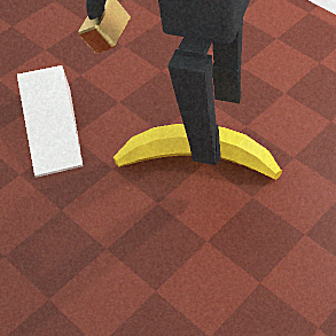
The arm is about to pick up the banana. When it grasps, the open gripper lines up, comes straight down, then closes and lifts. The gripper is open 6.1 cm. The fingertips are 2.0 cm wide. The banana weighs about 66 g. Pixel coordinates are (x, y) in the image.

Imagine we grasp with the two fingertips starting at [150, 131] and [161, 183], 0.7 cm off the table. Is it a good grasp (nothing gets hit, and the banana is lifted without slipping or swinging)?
Yes
